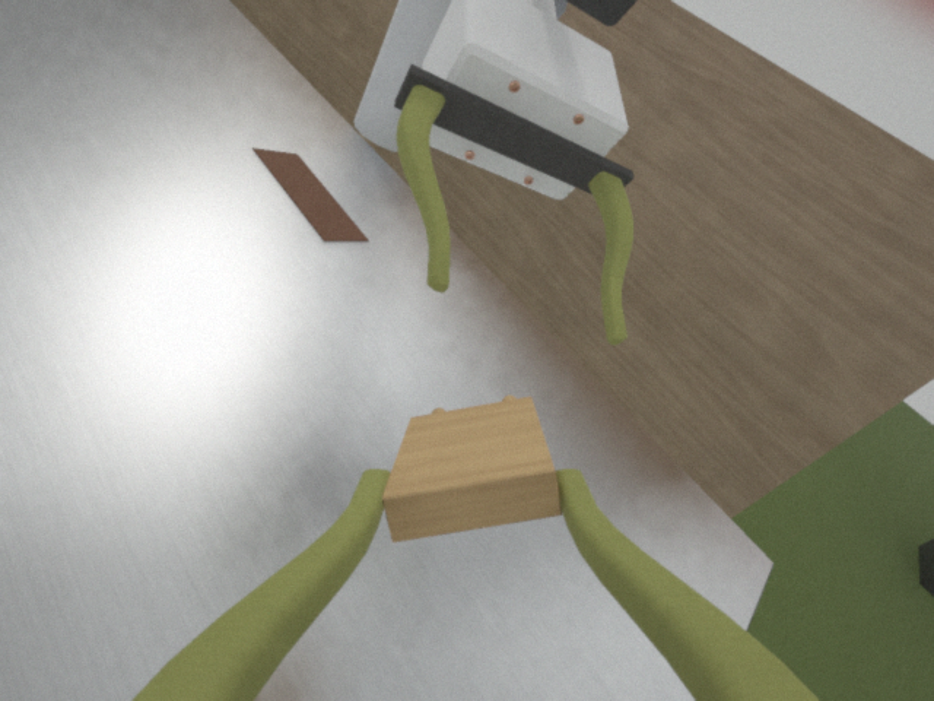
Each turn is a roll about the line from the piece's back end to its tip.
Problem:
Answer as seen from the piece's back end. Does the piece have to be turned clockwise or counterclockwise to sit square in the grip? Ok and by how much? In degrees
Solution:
clockwise, 11 degrees

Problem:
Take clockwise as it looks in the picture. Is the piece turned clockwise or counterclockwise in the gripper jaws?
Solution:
counterclockwise

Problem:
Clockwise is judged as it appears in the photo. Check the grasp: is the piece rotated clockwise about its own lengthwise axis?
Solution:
no

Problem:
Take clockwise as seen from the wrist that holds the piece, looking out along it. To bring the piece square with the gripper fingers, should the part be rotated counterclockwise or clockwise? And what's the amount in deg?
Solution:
clockwise, 11 degrees
